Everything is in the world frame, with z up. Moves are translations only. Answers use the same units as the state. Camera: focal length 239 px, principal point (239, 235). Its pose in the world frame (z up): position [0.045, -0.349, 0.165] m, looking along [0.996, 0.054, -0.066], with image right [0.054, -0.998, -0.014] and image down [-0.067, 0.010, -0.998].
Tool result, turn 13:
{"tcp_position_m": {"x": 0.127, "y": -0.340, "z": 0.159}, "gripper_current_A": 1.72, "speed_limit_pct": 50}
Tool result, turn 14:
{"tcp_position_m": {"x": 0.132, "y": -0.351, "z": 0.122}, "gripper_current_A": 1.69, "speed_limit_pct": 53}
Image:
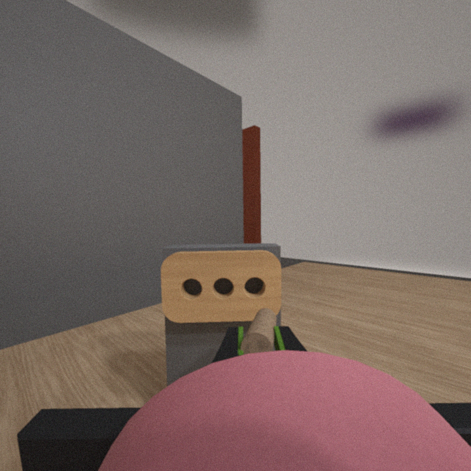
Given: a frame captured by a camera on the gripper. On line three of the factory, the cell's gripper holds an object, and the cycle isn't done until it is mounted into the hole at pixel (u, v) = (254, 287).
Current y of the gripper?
-0.351 m

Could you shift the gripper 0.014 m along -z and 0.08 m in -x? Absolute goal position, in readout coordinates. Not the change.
{"x": 0.052, "y": -0.351, "z": 0.108}

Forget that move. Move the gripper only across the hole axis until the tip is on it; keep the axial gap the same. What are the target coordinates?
{"x": 0.132, "y": -0.348, "z": 0.130}
